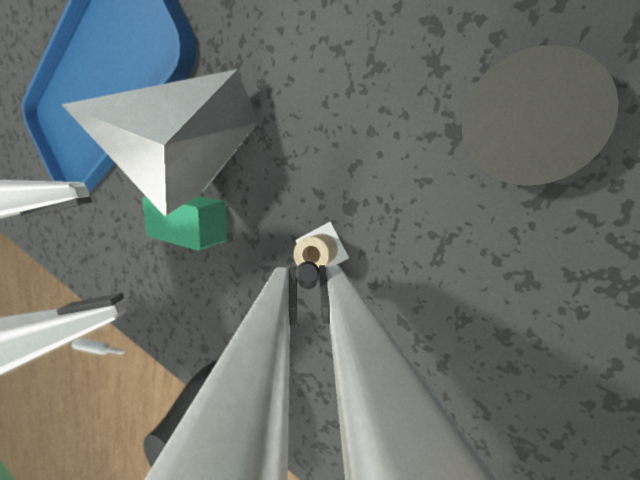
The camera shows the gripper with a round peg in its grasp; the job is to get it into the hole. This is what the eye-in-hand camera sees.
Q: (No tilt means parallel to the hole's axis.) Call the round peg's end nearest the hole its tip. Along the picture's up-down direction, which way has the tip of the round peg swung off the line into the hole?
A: Downward

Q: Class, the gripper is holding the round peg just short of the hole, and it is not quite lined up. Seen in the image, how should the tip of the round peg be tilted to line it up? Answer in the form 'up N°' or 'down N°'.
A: up 14.6°

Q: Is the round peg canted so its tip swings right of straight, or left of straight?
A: Left

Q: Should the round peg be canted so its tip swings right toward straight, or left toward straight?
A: Right

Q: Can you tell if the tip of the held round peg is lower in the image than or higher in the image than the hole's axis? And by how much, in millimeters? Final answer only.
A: Lower, 9.4 mm

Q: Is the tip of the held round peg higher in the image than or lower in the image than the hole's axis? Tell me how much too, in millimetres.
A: Lower, 9.4 mm

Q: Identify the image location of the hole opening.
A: (311, 254)

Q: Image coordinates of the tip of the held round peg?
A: (307, 279)

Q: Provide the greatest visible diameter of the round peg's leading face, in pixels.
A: 14 px

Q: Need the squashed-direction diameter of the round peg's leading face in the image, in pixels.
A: 14 px

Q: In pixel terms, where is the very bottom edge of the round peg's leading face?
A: (307, 286)

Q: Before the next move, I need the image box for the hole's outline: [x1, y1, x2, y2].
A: [302, 245, 320, 264]

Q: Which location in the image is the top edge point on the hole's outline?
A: (311, 245)

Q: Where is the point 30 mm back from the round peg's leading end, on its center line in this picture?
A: (307, 274)

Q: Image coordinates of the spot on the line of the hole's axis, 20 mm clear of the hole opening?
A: (299, 261)

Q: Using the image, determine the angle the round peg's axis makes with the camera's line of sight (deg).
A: 3.4°

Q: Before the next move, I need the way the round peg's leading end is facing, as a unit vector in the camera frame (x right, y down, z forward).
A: [-0.02, 0.18, 0.98]

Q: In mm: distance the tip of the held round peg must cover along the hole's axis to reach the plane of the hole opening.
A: 10.0 mm

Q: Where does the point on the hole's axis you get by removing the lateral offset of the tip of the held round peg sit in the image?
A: (305, 257)

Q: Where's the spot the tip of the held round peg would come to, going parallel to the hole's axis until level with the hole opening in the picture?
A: (313, 275)
